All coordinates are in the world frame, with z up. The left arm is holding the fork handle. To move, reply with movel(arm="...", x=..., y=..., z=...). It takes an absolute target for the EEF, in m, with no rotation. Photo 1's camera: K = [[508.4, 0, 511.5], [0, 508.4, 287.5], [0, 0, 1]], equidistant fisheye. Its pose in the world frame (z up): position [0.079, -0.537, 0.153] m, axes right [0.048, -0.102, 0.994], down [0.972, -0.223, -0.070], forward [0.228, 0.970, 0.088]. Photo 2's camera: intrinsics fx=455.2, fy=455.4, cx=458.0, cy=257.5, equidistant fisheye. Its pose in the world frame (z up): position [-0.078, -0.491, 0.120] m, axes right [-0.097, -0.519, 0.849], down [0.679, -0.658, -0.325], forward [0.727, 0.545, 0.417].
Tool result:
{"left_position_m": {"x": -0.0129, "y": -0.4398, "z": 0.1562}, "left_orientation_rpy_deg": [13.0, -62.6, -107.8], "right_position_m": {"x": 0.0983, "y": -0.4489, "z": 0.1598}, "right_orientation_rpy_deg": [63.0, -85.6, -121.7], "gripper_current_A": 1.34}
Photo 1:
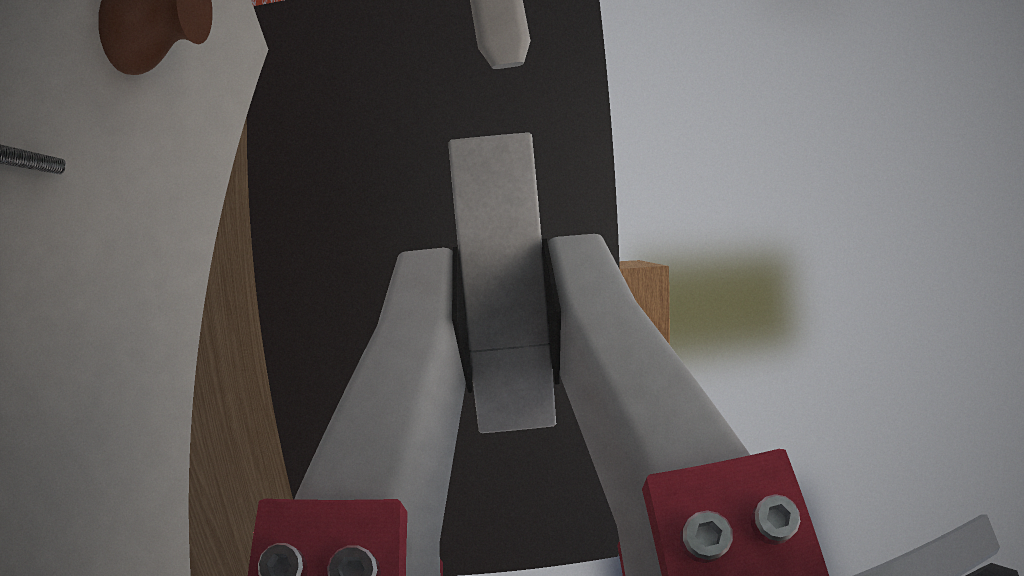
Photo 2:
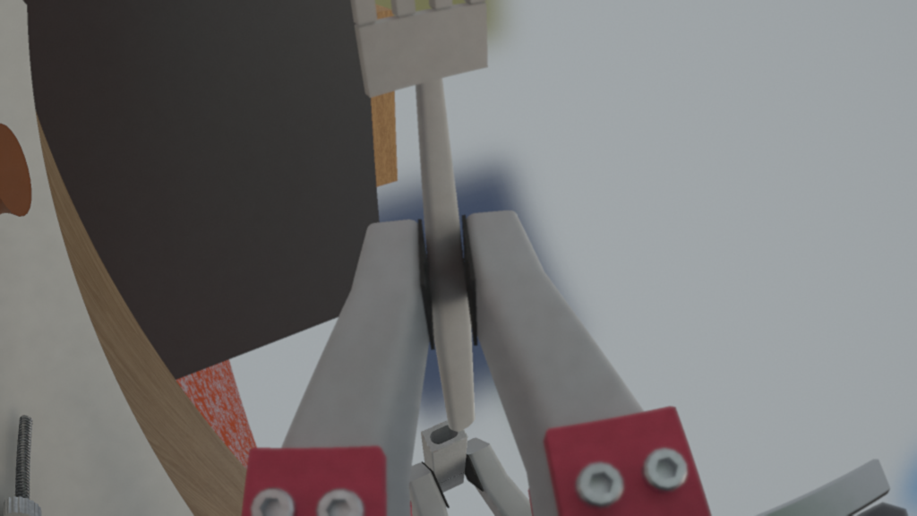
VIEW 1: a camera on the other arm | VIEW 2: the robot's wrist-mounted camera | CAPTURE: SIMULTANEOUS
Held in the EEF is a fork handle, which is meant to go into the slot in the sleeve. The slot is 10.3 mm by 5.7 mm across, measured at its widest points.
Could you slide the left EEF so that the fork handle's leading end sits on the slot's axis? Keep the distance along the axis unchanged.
movel(arm="left", x=-0.0123, y=-0.4346, z=0.1524)
